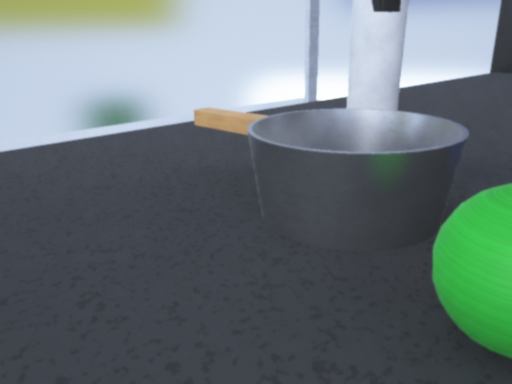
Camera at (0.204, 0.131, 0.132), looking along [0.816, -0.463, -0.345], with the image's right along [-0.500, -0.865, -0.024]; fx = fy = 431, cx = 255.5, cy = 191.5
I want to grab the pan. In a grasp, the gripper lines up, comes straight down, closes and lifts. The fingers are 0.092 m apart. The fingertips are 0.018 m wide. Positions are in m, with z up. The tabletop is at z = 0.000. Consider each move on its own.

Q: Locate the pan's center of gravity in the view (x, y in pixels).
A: (343, 179)

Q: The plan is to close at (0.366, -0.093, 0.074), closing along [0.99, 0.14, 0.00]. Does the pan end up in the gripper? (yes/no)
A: no

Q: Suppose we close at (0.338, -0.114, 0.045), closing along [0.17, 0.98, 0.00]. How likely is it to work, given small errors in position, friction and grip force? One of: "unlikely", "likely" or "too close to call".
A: unlikely
